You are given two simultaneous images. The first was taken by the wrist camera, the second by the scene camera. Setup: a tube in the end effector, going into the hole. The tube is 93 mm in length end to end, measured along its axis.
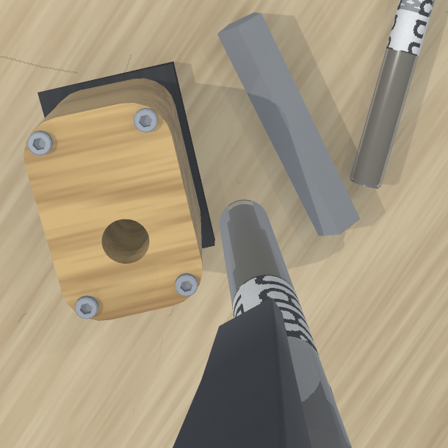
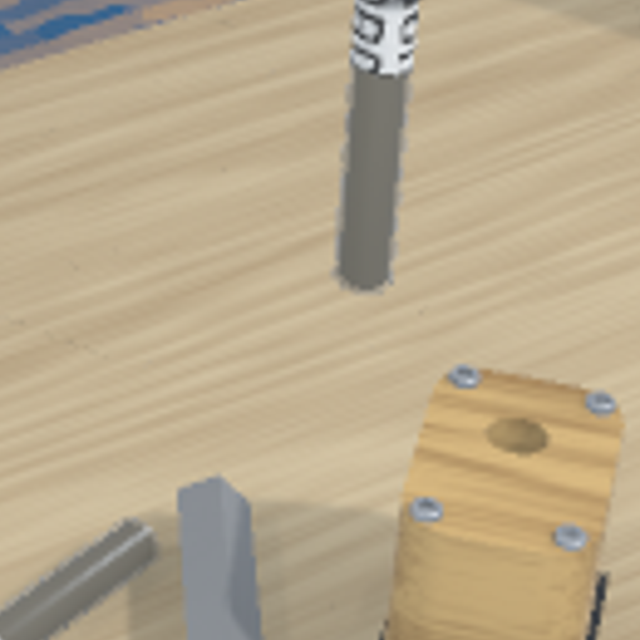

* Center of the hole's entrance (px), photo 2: x=517, y=435
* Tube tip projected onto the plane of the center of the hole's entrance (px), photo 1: x=235, y=182
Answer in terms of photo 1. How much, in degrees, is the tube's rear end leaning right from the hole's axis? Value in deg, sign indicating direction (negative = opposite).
1
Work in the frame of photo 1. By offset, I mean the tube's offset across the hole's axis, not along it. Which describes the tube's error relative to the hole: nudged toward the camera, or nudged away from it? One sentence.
It's nudged toward the camera.
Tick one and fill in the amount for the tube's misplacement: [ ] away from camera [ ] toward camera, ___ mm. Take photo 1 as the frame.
Toward camera, 18 mm
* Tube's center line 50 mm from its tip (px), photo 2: x=383, y=43
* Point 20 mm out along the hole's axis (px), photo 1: x=119, y=268
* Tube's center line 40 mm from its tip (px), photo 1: x=261, y=290
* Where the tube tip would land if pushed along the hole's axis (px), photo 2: x=346, y=431
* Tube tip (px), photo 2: x=362, y=281
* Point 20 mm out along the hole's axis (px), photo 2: x=530, y=351
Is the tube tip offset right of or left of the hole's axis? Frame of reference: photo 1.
Right
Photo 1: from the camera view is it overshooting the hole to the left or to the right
to the right
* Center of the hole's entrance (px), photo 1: x=125, y=241
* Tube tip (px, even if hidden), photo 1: x=243, y=221
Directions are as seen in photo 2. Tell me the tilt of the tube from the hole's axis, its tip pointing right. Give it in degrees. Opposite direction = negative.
1
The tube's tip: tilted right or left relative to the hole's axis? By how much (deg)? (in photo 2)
Right, 1°
